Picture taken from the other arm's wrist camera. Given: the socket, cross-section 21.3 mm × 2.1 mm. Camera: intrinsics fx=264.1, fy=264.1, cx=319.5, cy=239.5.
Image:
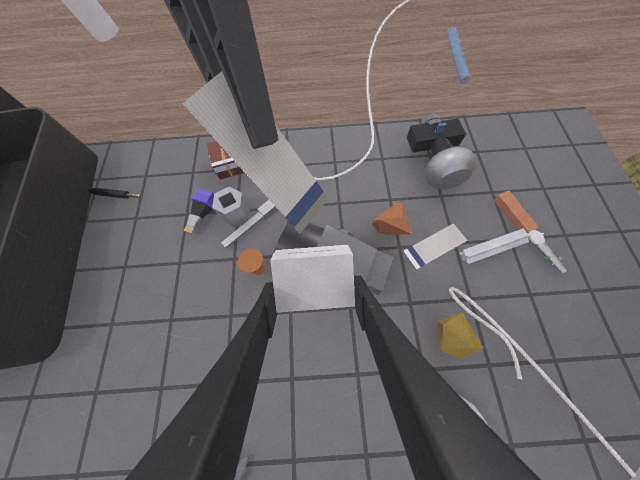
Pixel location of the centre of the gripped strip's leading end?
[314, 215]

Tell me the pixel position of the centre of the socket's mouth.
[311, 251]

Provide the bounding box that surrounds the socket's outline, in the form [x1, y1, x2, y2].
[287, 248, 336, 253]

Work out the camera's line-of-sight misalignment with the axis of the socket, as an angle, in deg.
75.0 degrees

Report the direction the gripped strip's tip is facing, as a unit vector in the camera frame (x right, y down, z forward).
[0.54, 0.63, 0.56]

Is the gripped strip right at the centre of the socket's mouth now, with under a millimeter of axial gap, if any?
No

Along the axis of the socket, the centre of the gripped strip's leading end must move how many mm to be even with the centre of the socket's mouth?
15.7 mm

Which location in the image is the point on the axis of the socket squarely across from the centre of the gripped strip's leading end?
[308, 215]

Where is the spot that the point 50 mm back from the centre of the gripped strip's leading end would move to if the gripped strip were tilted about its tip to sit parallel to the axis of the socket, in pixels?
[304, 85]

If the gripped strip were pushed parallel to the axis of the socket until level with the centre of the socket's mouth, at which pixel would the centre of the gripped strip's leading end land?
[317, 250]

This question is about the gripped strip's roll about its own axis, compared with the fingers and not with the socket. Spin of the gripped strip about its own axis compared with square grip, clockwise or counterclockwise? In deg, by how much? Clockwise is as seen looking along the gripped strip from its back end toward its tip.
Clockwise, 2.4 degrees

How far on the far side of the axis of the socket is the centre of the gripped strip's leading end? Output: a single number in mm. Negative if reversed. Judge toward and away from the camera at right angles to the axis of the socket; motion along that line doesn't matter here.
0.0

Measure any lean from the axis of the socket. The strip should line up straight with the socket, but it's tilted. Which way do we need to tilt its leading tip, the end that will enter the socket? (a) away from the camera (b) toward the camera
b

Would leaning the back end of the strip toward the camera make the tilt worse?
Yes

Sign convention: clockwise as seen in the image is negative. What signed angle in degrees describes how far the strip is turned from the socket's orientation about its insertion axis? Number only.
34.8

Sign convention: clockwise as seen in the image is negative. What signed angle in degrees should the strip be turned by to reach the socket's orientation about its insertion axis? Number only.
-34.8
